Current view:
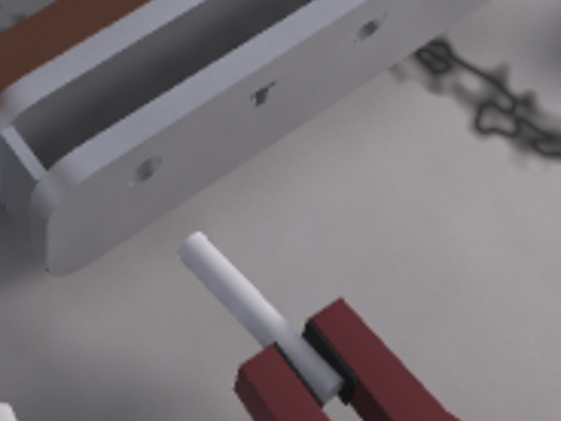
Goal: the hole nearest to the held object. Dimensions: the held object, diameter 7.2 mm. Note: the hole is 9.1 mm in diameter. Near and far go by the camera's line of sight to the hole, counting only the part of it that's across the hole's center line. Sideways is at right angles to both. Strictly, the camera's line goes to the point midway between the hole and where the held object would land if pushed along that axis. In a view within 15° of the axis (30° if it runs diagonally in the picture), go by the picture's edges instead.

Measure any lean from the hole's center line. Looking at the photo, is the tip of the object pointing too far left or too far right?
It's pointing too far left.
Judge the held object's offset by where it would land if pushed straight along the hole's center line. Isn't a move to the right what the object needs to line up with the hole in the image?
Yes
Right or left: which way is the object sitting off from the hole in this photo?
left
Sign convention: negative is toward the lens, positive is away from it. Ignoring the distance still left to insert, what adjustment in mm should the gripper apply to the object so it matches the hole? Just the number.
-7.5
